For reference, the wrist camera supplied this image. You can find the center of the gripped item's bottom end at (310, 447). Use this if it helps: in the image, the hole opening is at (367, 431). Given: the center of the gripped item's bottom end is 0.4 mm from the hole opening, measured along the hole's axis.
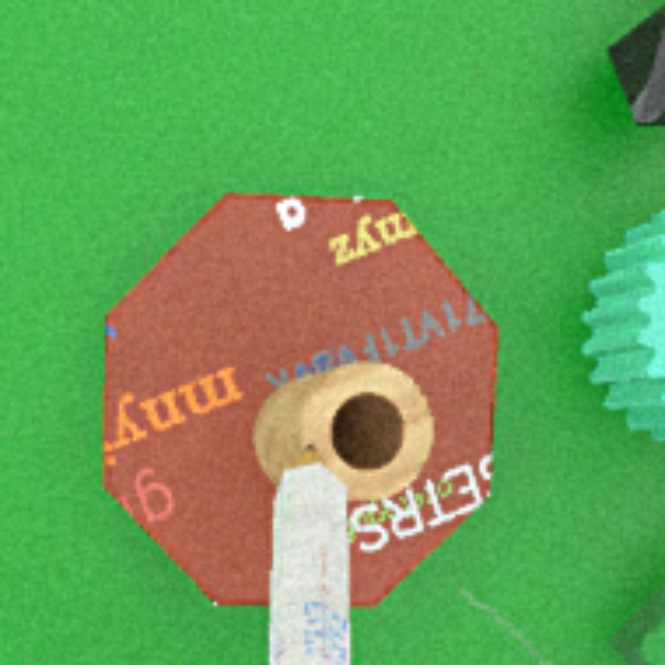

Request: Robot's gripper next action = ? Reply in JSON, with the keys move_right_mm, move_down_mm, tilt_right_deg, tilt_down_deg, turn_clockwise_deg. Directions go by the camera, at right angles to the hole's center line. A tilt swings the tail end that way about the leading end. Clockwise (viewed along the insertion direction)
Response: {"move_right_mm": 7.2, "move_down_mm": -1.9, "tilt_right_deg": 9, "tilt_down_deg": -30, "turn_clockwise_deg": 0}
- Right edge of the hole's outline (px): (405, 432)
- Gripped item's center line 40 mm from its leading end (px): (309, 638)
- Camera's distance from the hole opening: 23.6 cm
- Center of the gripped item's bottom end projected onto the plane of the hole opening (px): (310, 447)
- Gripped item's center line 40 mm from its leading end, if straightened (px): (380, 443)
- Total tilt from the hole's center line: 32°
